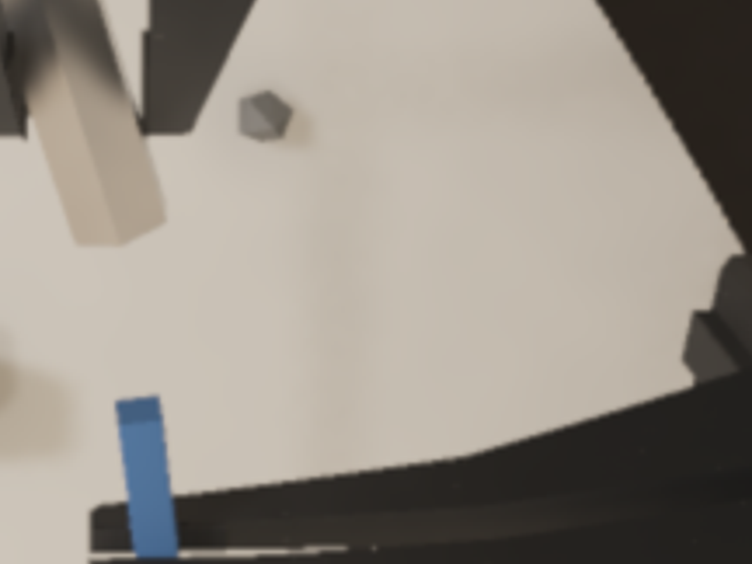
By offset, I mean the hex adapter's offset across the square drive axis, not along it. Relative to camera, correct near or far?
Near
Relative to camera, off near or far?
Far
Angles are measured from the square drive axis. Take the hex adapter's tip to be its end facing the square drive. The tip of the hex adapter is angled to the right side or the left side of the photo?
It is angled to the right side.
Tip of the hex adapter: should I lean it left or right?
Left.
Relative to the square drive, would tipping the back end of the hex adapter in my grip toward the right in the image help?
Yes
